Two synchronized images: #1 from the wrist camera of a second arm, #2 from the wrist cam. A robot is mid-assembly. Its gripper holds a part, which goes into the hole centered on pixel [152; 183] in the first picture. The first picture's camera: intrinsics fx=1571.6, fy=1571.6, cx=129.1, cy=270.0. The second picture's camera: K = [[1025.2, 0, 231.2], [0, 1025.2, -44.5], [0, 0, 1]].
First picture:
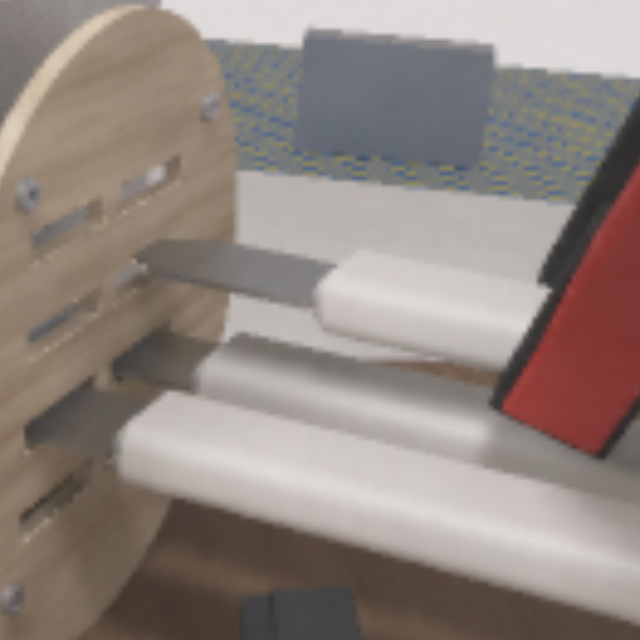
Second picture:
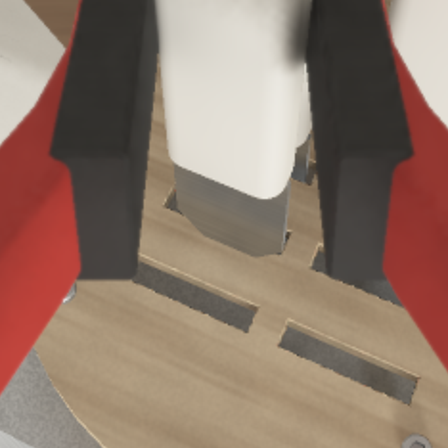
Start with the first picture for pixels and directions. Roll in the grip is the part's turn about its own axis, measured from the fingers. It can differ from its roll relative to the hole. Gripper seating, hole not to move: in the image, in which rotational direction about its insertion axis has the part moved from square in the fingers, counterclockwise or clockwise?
Clockwise
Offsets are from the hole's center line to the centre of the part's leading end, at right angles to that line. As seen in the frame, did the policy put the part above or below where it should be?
Below
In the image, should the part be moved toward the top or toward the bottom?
Top
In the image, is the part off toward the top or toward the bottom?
Bottom
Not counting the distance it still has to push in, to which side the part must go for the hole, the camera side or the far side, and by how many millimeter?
To the camera side, 1 mm.
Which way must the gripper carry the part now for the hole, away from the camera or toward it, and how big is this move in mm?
Toward the camera, 1 mm.
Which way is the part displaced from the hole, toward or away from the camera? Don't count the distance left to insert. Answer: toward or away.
away
